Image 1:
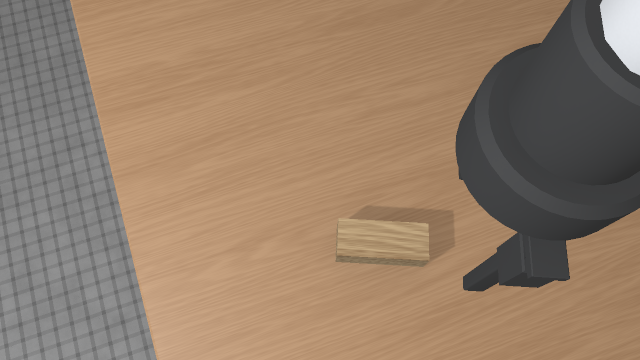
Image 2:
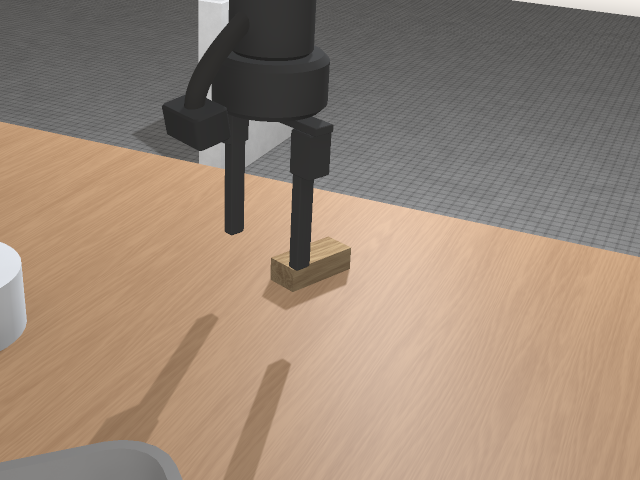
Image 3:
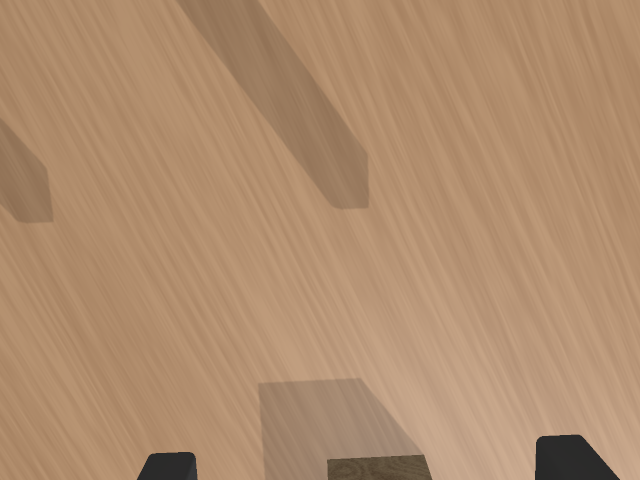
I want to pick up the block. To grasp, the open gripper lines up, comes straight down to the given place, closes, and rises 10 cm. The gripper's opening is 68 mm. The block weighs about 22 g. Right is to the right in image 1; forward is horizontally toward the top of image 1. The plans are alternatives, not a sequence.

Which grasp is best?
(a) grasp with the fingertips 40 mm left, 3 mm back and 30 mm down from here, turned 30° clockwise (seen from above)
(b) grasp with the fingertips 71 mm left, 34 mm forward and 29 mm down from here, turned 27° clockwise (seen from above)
(a)

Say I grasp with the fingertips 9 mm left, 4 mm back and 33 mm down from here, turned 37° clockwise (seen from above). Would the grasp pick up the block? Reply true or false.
false

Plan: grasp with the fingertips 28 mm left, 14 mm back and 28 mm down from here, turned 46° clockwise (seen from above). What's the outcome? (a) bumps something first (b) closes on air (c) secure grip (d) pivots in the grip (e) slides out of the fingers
e

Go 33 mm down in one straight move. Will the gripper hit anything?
No

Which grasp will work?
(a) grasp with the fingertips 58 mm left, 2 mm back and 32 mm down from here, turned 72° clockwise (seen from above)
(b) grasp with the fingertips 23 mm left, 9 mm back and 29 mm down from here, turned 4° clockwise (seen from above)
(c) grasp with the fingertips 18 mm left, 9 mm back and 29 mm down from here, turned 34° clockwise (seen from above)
(b)

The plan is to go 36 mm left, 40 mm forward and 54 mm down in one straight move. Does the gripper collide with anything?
Yes.

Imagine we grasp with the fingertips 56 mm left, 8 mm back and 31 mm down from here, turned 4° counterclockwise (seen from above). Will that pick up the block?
Yes.

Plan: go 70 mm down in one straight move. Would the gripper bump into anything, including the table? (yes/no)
yes

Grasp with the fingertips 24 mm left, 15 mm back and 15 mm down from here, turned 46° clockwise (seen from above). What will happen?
The fingers miss it, and close on air.
